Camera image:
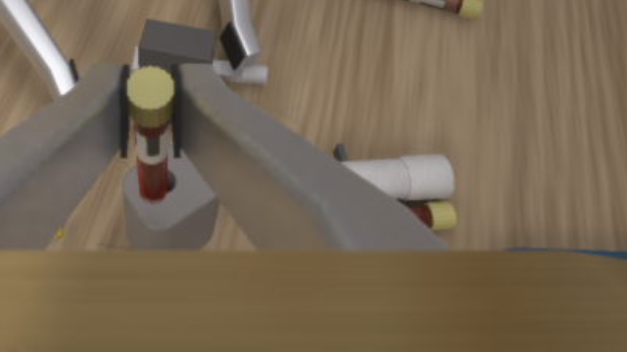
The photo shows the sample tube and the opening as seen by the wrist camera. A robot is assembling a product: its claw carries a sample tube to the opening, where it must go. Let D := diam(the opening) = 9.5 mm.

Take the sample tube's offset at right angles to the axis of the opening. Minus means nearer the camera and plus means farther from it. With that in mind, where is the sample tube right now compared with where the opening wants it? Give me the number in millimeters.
-14.5 mm
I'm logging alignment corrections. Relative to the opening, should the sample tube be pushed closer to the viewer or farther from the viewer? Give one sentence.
It should be pushed farther from the viewer.
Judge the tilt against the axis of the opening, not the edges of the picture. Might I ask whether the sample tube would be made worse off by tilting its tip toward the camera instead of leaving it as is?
No
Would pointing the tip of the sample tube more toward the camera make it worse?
No
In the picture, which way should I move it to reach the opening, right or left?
right
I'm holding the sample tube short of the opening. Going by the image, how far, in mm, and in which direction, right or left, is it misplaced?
3.3 mm, left
